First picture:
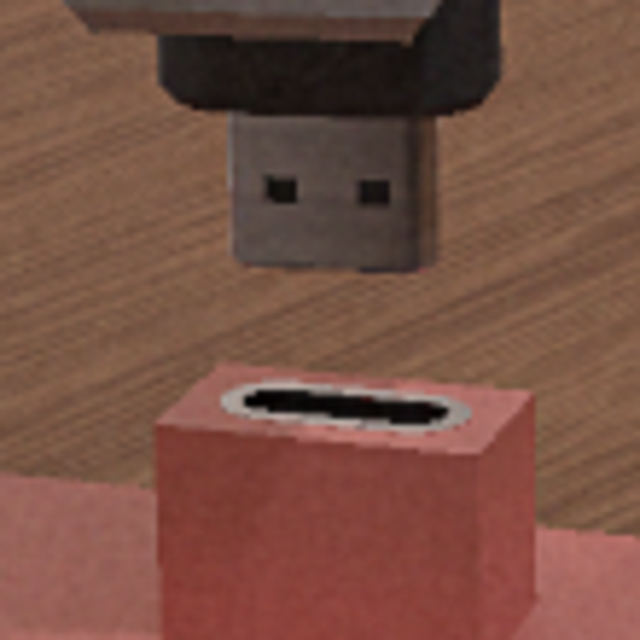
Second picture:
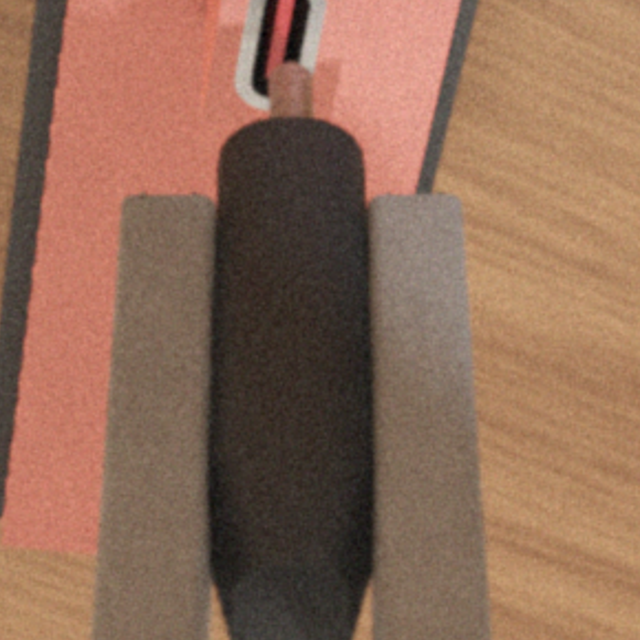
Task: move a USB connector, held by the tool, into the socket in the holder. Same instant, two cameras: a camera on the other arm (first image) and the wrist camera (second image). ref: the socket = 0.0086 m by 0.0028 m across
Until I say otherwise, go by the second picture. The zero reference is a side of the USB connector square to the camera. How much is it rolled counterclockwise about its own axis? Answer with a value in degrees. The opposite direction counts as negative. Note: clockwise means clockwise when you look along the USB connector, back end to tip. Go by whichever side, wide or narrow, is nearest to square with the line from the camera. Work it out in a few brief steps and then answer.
Across its tip, its midline runs from (269, 116) to (313, 116)
Square to the camera, that would run from (269, 116) to (313, 116)
So it's rolled about 0°
Answer: 0

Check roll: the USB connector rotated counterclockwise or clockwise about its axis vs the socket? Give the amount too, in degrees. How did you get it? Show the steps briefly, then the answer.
Across its tip, its midline runs from (269, 116) to (313, 116)
Matched to the socket, that would run from (269, 113) to (313, 118)
So it's rolled about 8° counterclockwise
Answer: 8 degrees counterclockwise

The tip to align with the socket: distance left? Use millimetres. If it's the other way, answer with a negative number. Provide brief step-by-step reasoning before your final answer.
Tip at (291, 116), socket at (280, 43)
Gap along the axis ≈ 6.2 mm
Pushed straight in, it lands at (291, 45)
Its miss has a component of 11.1 px right
Scale that way ≈ 17.13 px/mm
Offset = 11.1 / 17.13 = 0.6 mm
Answer: 0.6
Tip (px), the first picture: (335, 263)
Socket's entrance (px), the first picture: (345, 407)
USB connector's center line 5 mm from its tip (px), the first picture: (332, 140)
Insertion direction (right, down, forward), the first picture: [0.00, 0.94, 0.35]
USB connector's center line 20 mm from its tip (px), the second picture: (291, 374)
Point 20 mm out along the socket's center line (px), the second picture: (279, 286)
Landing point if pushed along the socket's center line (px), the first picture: (339, 413)
